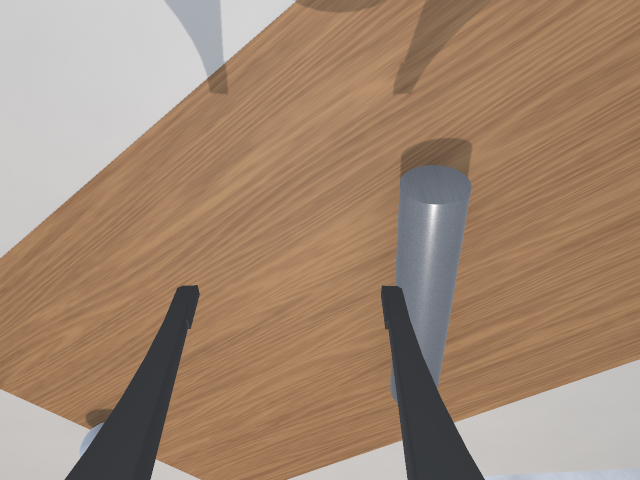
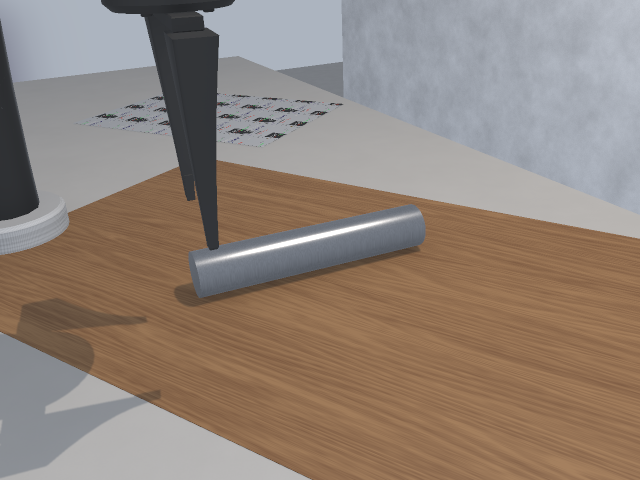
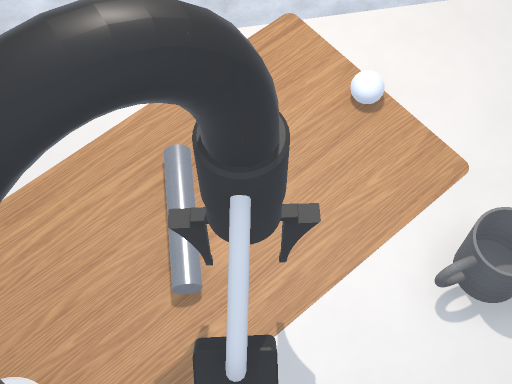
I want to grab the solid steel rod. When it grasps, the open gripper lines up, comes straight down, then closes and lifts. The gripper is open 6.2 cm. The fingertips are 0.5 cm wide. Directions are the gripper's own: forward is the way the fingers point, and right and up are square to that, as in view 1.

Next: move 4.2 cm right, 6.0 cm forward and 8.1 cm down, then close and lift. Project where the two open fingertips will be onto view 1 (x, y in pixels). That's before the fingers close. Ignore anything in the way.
(320, 311) and (432, 312)

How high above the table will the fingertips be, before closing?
1.8 cm

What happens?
A finger hits the solid steel rod on the way in.
